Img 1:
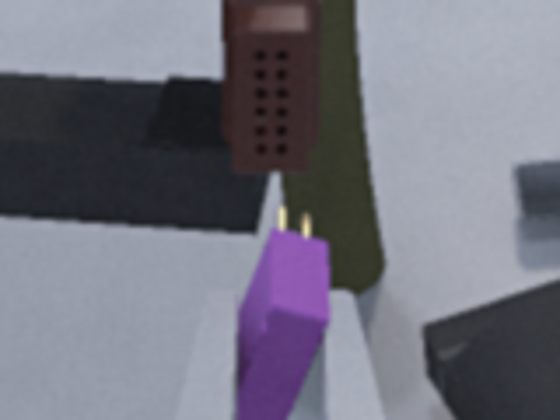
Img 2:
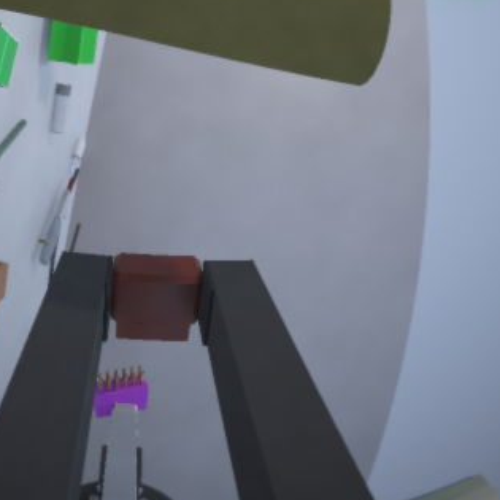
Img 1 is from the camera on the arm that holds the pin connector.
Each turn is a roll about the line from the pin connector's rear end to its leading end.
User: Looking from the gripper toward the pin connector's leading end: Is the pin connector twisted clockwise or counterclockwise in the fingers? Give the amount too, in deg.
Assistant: Clockwise, 19°

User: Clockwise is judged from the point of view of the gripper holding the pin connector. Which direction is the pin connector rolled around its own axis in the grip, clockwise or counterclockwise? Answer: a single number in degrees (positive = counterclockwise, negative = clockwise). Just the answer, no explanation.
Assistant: -19

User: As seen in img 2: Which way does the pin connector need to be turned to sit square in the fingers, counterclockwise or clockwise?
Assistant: Clockwise

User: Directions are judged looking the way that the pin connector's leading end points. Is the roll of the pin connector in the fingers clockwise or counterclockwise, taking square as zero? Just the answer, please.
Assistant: Clockwise
